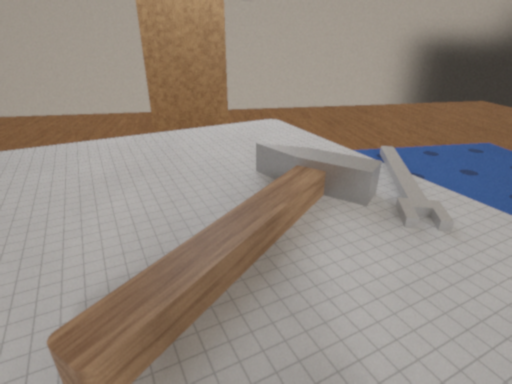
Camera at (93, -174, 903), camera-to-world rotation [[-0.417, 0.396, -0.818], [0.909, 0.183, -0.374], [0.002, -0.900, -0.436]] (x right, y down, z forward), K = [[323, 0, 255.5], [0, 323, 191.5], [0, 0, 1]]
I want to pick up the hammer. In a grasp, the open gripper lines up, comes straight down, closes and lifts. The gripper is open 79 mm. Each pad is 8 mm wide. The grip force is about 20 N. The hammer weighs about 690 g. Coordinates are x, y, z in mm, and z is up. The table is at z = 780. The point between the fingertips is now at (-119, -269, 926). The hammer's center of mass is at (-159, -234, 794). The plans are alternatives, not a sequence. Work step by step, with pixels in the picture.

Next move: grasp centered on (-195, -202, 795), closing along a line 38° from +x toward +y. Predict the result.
Open fingertips: (340, 153) and (384, 185)
Their height above the table: 15 mm
Way in: clear.
The fingers overlap it by 14 mm from their tips.
They meet a corner or a slope.
That's too steep for friction to hold.
Answer: It slips out as the fingers close.

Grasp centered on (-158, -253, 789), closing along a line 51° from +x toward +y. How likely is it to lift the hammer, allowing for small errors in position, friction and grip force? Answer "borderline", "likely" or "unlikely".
Open fingertips: (271, 165) and (319, 197)
Their height above the table: 9 mm
Way in: a finger hits the hammer at (272, 145).
Answer: unlikely
